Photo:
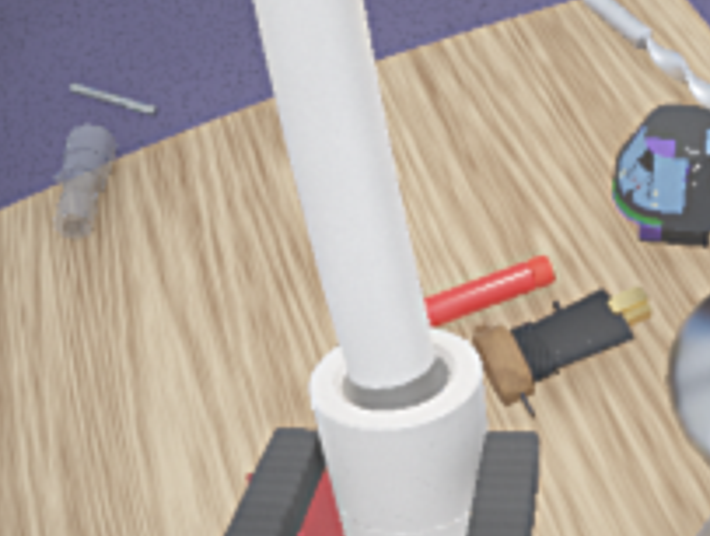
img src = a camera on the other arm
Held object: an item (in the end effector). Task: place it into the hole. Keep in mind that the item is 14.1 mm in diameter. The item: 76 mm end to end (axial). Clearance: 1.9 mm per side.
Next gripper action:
Tilt the item's back end 5° to the right and 3° toward the viewer, pivoting on its leading end. Move the item 3.2 mm away from the viewer. Then push it straight in.
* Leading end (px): (391, 361)
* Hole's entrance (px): (394, 372)
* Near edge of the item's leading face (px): (394, 385)
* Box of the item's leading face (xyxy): [347, 337, 435, 388]
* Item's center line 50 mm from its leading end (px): (317, 47)
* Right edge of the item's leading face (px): (434, 351)
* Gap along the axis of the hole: 4.4 mm
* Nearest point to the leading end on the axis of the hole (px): (390, 350)
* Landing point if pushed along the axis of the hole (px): (394, 384)
